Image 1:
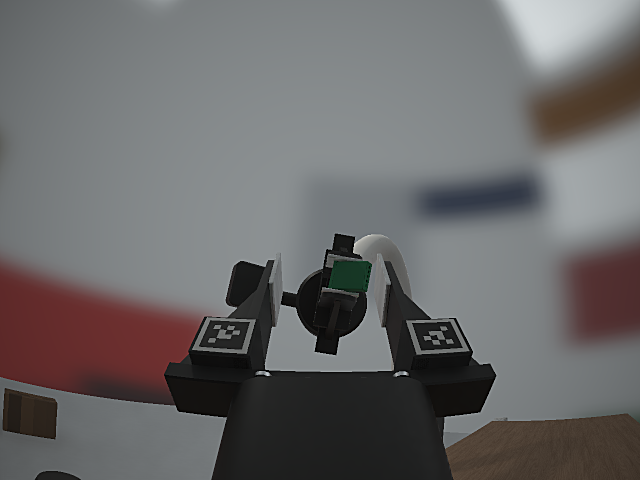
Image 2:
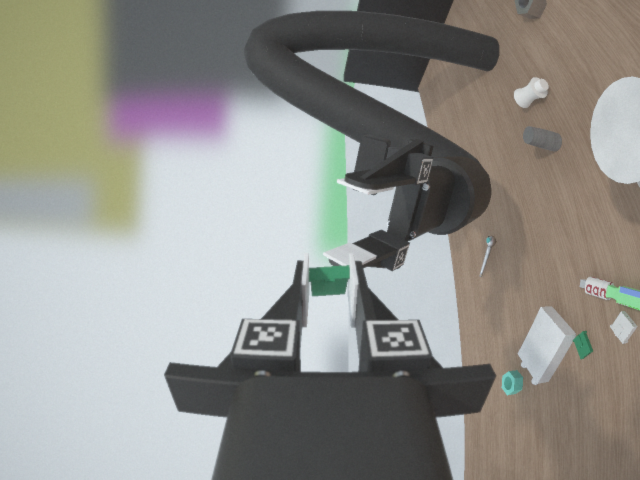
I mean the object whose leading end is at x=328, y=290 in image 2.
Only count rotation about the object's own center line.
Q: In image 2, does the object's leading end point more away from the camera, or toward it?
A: Away

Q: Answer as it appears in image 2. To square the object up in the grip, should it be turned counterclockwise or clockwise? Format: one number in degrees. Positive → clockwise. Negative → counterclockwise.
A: +5
